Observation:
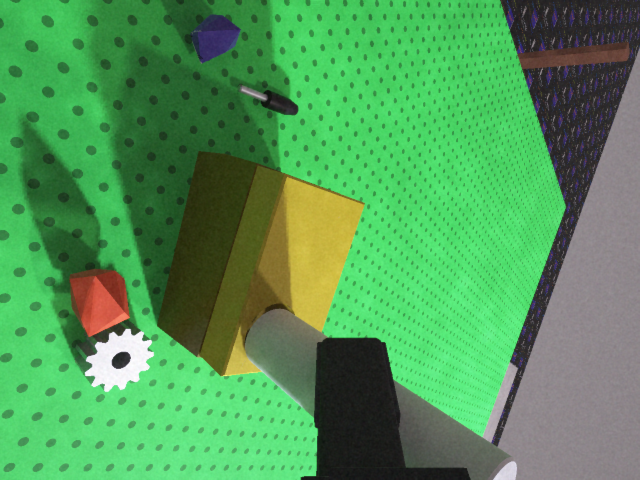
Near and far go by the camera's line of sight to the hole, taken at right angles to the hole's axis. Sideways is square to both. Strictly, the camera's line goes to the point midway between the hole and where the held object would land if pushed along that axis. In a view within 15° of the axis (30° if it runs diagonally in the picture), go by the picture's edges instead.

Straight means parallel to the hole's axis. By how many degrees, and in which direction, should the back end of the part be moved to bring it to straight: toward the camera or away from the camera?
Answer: 3.2°, away from the camera

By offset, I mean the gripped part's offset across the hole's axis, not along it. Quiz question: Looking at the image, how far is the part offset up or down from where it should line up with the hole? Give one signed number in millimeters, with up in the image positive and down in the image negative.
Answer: -1.6 mm
